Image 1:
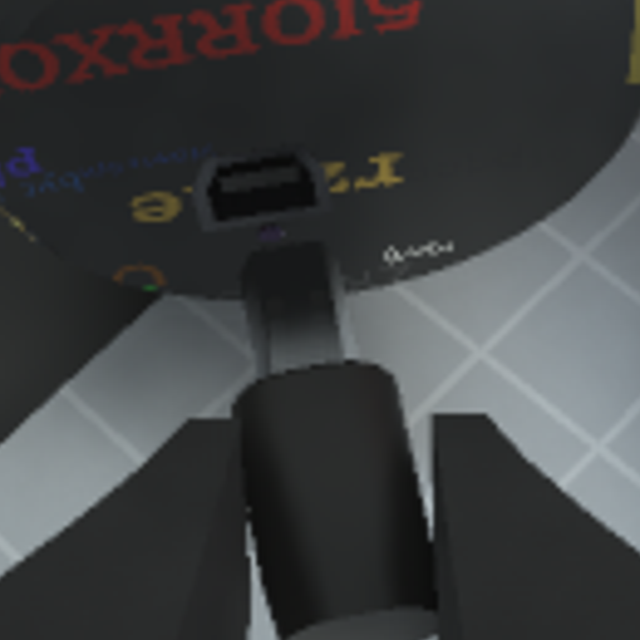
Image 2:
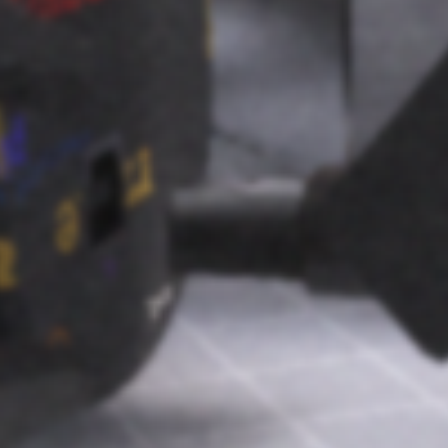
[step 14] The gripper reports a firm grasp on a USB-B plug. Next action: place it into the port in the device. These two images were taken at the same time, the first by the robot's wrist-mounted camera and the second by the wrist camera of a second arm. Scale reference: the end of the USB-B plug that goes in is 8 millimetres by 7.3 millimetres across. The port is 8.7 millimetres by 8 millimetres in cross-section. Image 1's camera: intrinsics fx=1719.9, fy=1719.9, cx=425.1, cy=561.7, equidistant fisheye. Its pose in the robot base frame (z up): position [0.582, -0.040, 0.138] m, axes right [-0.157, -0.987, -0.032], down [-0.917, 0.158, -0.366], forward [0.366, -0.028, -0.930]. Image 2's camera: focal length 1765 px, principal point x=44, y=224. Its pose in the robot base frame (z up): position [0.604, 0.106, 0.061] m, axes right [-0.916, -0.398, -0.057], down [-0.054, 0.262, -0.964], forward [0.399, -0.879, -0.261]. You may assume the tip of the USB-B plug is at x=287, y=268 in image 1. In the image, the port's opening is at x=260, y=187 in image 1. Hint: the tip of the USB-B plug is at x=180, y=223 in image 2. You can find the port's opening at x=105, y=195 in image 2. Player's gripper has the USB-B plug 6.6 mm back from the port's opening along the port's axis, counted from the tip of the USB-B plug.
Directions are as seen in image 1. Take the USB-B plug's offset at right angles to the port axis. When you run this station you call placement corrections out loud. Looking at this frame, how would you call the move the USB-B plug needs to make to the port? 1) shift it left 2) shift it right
1
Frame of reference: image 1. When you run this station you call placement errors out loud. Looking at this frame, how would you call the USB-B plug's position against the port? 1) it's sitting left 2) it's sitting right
2
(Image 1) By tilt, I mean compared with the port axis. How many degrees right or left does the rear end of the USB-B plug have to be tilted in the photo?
3° left.
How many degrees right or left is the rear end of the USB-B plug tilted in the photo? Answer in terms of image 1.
3° right.
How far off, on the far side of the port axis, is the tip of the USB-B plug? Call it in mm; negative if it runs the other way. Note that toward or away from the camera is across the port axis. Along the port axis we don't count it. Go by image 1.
2.5
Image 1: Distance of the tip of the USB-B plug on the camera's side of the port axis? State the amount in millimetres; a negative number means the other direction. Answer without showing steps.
-2.5
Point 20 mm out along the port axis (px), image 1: x=290, y=402
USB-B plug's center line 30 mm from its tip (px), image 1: x=356, y=610
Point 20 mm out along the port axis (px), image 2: x=324, y=207
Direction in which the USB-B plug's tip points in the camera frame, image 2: [-0.93, -0.04, 0.36]
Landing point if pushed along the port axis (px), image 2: x=111, y=219
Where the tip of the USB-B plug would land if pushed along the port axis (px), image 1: x=278, y=201
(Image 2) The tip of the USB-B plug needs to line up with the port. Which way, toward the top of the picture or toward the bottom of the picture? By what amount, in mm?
Up, 2.1 mm
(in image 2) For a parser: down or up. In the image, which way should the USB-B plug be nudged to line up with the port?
up
